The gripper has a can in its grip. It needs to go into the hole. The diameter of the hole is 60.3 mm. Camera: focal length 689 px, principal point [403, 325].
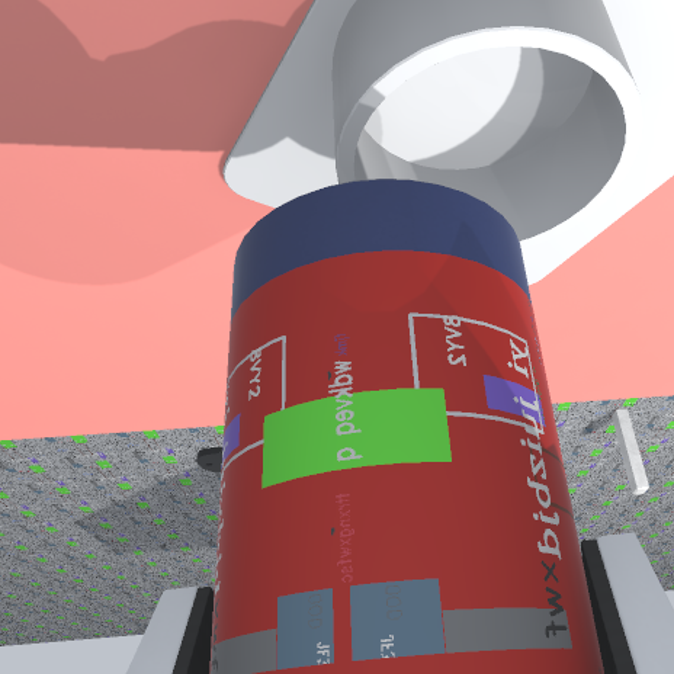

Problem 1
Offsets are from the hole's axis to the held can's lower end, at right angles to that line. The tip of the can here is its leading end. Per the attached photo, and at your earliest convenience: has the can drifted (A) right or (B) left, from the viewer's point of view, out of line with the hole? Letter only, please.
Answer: B

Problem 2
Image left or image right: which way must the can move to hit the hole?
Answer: Image right

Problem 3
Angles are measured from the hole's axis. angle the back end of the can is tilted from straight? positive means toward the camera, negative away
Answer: -2.4°

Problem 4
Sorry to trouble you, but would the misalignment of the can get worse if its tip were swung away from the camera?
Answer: No
